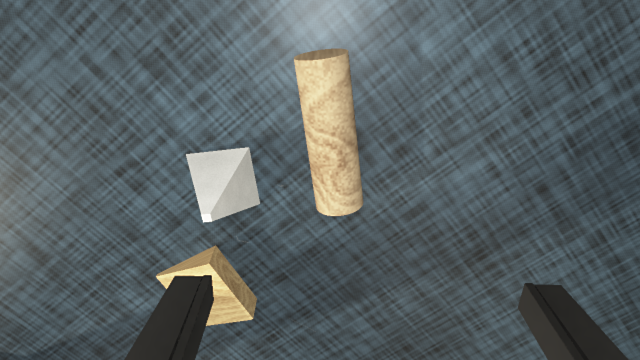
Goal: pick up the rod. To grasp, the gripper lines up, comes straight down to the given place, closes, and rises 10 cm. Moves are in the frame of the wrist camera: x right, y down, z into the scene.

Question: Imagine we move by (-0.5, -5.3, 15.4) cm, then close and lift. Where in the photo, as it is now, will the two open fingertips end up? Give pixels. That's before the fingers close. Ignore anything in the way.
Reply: (269, 126) and (388, 129)

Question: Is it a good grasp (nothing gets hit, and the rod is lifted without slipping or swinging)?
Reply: No

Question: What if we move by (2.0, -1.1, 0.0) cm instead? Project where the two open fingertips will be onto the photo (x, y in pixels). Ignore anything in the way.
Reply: (305, 234) and (611, 243)

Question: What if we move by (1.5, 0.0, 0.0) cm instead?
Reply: (280, 287) and (587, 294)
